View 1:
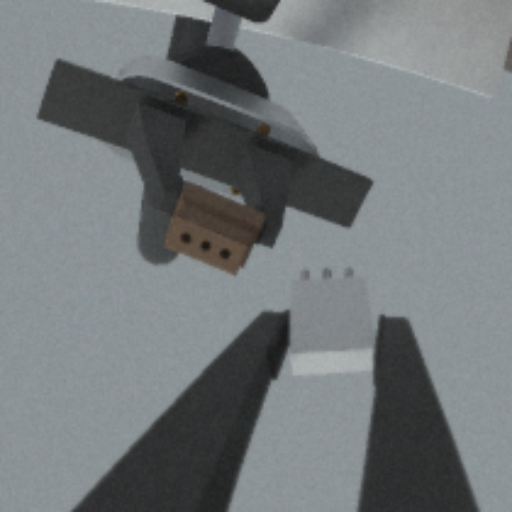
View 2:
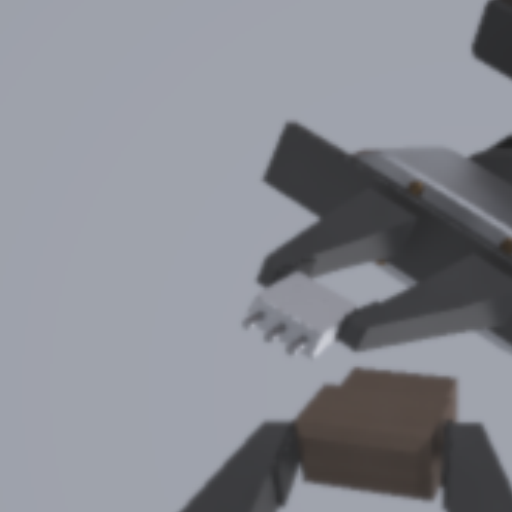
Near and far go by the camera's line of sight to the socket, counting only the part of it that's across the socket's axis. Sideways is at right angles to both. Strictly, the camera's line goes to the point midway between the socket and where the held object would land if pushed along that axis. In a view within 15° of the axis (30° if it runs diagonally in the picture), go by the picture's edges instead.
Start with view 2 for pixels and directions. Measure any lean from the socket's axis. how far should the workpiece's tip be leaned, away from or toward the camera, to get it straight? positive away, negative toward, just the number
+9°
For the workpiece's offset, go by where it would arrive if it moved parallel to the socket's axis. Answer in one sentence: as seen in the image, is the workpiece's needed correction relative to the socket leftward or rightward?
Its needed correction is rightward.
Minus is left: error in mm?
-26 mm
